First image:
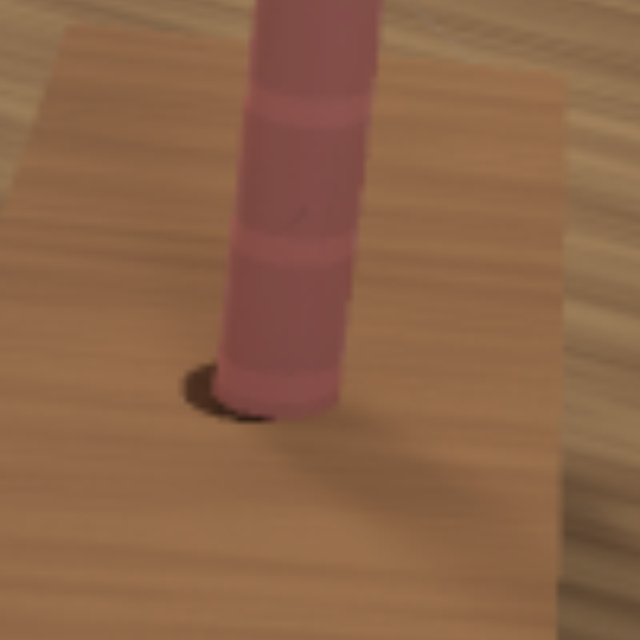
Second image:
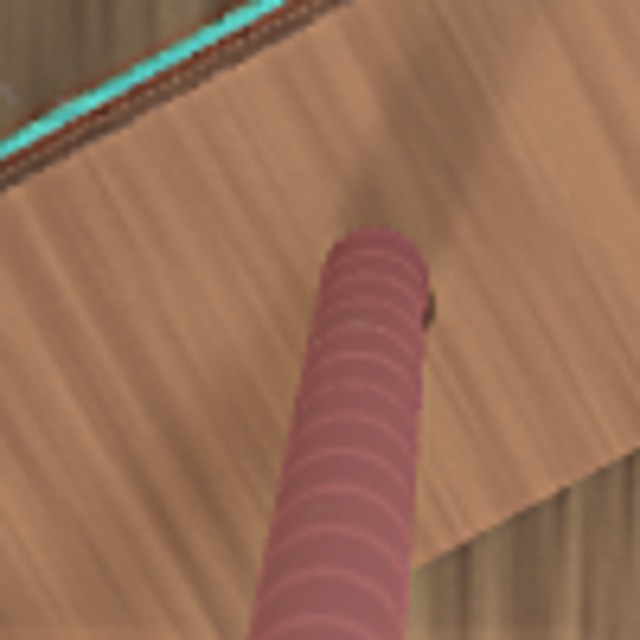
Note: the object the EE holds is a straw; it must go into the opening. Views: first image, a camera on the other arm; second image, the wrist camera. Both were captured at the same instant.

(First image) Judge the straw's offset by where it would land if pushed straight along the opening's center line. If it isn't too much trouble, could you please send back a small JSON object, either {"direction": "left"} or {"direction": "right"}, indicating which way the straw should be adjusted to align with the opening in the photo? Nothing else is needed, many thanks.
{"direction": "left"}
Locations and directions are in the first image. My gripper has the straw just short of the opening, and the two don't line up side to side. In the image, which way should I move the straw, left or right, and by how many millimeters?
Left, 2.0 mm
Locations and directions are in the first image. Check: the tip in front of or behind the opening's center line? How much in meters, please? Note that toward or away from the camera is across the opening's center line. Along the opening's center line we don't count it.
in front, 0.0012 m
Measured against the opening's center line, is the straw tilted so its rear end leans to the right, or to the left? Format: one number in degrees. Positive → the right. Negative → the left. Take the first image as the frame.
0
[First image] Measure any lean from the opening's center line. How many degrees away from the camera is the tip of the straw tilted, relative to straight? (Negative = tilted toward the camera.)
-5°
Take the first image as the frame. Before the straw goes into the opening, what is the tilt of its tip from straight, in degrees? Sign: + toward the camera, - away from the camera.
+5°
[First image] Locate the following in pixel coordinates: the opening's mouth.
[248, 390]
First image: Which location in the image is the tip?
[277, 393]
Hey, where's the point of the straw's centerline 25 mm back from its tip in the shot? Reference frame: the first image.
[313, 62]
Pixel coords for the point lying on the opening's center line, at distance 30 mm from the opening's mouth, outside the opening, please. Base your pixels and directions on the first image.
[289, 4]
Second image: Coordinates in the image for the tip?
[375, 279]
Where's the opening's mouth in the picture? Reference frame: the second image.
[374, 307]
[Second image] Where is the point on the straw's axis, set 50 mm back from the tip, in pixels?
[358, 405]
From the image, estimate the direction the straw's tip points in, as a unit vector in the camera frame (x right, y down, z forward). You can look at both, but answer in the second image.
[0.00, -0.30, 0.96]
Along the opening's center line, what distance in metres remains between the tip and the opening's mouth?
0.0006 m
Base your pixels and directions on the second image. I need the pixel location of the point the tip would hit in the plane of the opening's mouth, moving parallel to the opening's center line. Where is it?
[374, 278]
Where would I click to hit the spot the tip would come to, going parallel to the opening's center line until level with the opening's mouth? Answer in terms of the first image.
[276, 399]
